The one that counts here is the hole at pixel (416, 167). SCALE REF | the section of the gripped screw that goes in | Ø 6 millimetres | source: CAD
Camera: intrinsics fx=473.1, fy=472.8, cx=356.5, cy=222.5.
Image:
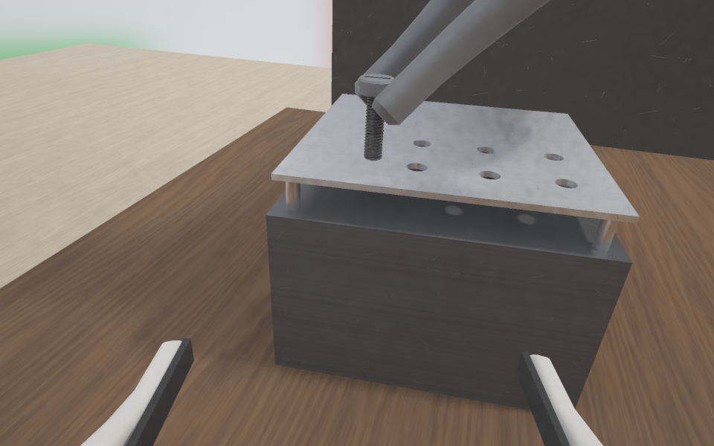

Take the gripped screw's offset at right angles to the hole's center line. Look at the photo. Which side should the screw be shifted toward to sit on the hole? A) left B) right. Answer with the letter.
B
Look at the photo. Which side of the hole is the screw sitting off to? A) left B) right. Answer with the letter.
A
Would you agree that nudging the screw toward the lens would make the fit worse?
Yes
